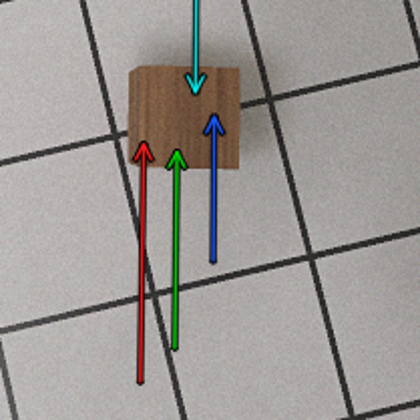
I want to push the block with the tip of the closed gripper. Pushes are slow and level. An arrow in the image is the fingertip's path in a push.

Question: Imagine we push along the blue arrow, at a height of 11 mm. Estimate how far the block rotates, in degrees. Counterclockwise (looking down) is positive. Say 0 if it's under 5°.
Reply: 53
